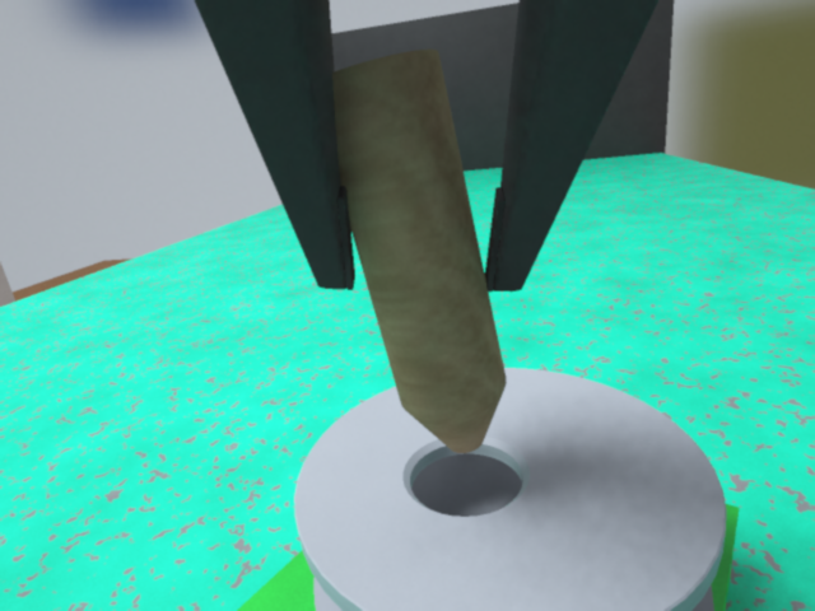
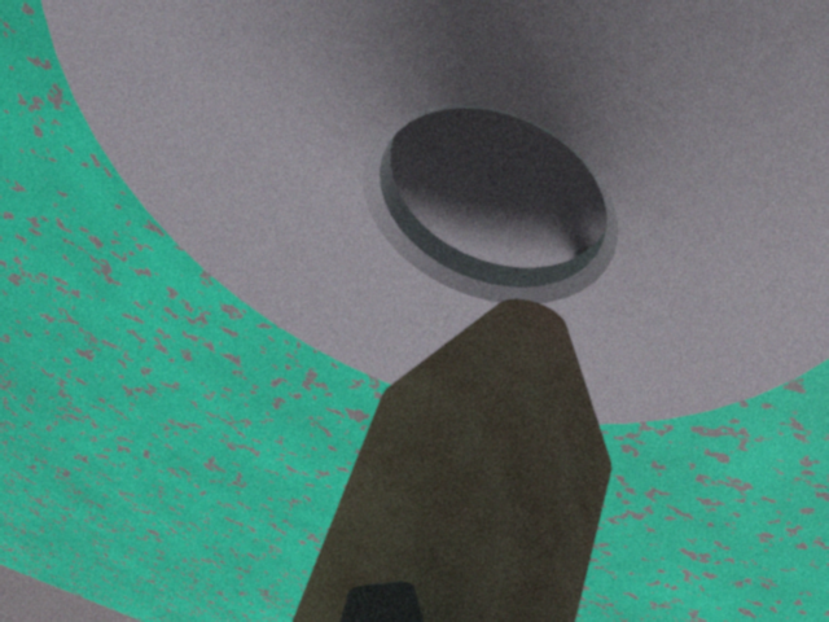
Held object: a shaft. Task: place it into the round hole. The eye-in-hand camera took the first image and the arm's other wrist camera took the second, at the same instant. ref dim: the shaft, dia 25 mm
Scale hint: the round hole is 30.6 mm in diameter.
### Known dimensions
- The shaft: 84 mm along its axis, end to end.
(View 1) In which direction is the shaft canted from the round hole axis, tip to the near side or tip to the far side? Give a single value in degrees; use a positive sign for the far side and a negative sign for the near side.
0

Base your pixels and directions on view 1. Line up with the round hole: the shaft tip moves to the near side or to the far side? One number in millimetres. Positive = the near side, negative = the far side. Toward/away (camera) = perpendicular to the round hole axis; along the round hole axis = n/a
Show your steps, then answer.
View 1: tip at (465, 442), round hole at (465, 470)
View 2: tip at (530, 320), round hole at (485, 214)
Let g be the gap along the axis, d the offset away from view 1's camera, and s the offset to the right in view 1
s ≈ 0.8 mm
In view 1 it looks 6.6 mm out along the axis: 0.79 g + 0.61 d = 6.6
In view 2 it looks 9.5 mm across the axis (right is positive): -0.93 d - 0.36 s = 9.5
Solving: g = 16.5 mm, d = -10.5 mm
So: -10.5

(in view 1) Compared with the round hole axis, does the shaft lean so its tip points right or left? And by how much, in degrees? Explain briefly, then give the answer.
Tip at (465, 442)
50 mm back along its center line: (416, 243)
If it were straight, that would be at (449, 238)
The difference has a component of 32.8 px left
At about 4.78 px/mm, that's 32.8 / 4.78 = 6.9 mm
Its tail end leans asin(6.9 / 50) = 8° that way, so its tip points right
So: 8° right
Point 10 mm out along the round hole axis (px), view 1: (462, 439)
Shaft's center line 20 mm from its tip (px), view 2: (478, 482)
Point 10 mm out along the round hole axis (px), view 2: (460, 270)
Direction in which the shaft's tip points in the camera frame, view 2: [0.33, -0.82, 0.47]
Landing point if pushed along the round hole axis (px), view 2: (565, 222)
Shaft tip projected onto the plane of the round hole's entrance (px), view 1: (470, 497)
